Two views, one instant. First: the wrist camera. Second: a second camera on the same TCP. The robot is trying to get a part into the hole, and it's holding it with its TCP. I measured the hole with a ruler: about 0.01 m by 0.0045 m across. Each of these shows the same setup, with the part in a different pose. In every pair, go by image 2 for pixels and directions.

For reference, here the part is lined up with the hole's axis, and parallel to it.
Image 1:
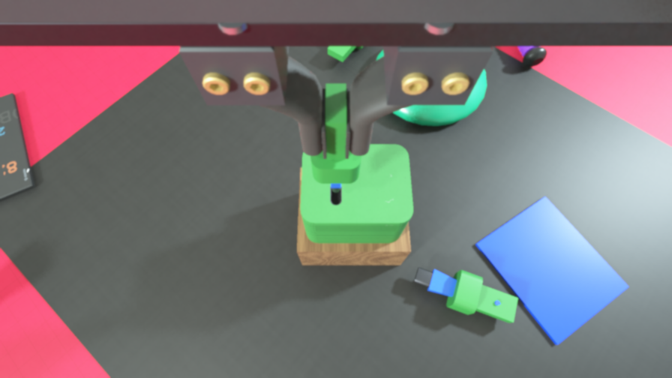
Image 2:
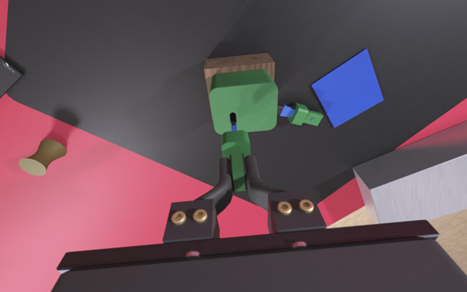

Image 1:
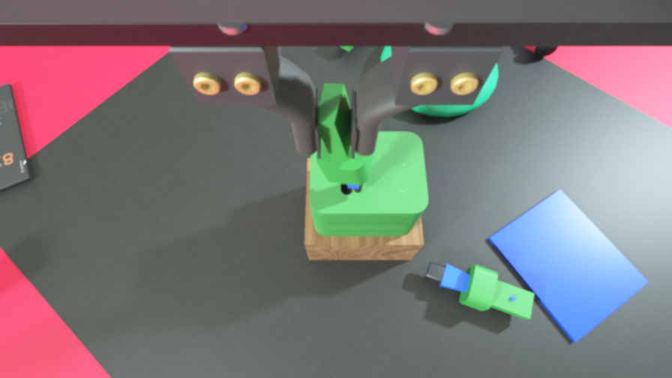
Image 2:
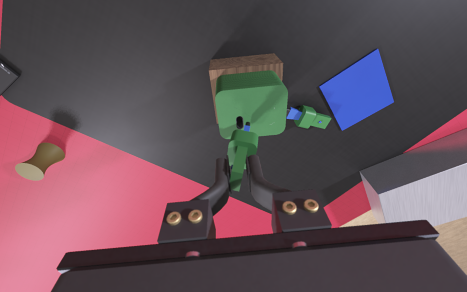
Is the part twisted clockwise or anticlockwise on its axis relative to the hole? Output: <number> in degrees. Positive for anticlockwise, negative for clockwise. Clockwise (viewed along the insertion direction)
-12
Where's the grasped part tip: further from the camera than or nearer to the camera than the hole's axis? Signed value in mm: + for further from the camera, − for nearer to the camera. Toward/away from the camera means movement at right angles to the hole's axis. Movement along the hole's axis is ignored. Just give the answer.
2
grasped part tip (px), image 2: (247, 126)
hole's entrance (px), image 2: (239, 122)
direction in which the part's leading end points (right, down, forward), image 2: [0.16, -0.58, 0.79]
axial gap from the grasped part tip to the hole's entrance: 4 mm

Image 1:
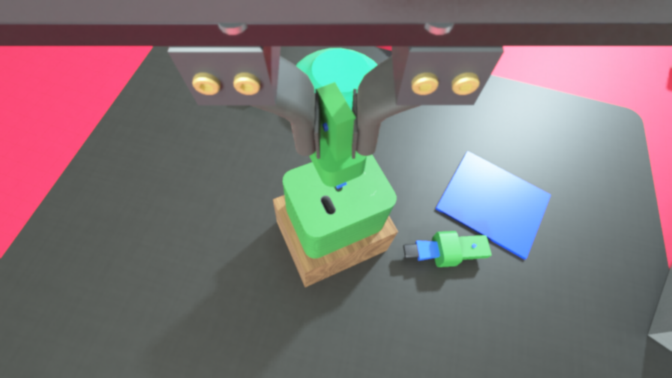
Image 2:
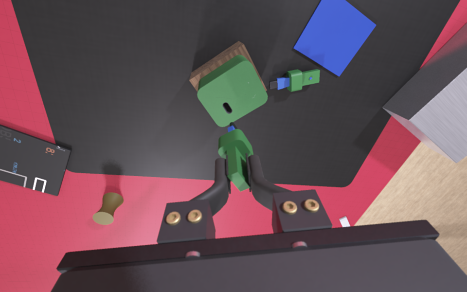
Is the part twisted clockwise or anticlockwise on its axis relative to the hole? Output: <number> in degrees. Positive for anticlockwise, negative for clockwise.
0
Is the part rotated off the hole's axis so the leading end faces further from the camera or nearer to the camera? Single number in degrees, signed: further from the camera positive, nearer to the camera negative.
-4
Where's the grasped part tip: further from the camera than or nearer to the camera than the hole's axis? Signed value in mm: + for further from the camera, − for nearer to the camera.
4
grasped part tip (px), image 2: (233, 126)
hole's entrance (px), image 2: (227, 108)
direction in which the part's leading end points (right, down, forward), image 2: [-0.05, -0.59, 0.81]
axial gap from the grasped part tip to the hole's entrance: 28 mm
